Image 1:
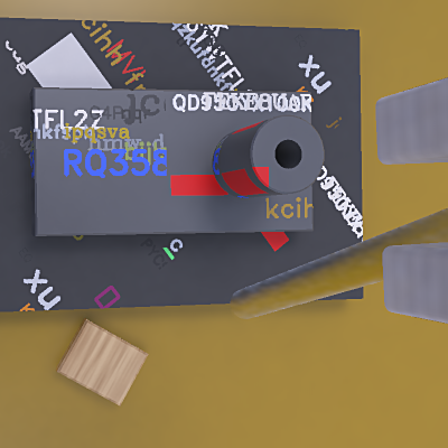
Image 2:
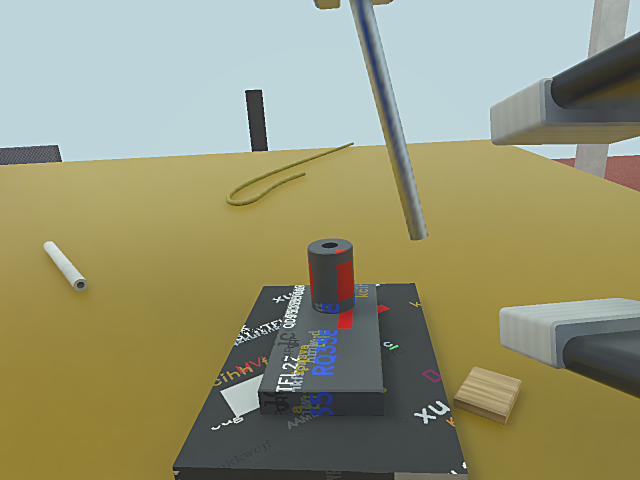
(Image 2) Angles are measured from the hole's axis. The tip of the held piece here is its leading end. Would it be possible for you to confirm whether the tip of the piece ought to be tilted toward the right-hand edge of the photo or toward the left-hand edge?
It ought to be tilted toward the left-hand edge.
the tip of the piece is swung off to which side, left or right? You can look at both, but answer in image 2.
right
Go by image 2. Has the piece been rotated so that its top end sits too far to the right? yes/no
no
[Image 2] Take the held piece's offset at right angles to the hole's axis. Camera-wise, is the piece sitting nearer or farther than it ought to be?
nearer
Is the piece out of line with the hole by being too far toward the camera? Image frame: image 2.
Yes
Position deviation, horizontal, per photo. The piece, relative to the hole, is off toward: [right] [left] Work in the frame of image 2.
Right
